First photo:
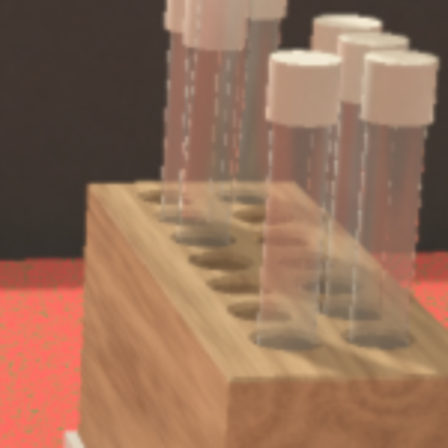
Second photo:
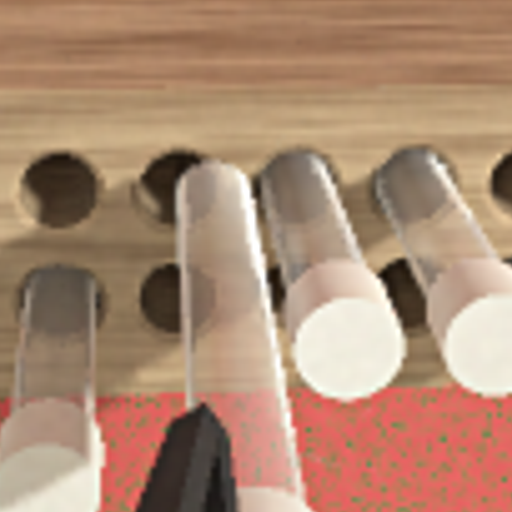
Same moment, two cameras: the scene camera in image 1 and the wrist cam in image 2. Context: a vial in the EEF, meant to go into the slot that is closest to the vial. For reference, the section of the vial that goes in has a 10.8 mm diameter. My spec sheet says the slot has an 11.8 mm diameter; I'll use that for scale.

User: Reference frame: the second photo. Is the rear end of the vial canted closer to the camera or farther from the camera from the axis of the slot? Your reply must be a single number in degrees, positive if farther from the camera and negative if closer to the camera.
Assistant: 2

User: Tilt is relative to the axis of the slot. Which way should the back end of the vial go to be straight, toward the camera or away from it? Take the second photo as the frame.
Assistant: Toward the camera, by 2°.

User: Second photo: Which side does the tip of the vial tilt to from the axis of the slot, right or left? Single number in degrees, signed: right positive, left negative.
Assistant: 1

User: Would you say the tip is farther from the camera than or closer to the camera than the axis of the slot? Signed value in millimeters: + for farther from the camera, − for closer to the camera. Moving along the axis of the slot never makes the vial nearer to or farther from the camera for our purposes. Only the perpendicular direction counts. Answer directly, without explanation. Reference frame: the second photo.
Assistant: -2.1

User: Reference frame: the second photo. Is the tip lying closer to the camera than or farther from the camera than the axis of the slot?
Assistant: Closer
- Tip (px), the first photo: (206, 217)
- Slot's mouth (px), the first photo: (221, 261)
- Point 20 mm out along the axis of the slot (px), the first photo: (227, 168)
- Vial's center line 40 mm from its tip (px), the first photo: (224, 29)
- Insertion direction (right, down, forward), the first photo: [-0.02, 0.95, 0.31]
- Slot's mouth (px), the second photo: (178, 192)
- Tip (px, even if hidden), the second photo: (213, 193)
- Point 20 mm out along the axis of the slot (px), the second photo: (184, 242)
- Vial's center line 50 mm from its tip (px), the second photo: (232, 360)
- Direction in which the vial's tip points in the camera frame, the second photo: [-0.05, -0.26, 0.96]
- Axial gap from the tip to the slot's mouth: 8.4 mm
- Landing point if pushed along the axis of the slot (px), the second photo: (209, 174)
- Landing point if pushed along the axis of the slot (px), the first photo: (203, 255)

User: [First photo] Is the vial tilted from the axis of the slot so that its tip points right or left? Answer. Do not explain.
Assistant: Left

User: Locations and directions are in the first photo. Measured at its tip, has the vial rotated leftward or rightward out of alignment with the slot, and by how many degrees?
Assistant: Leftward, 2°
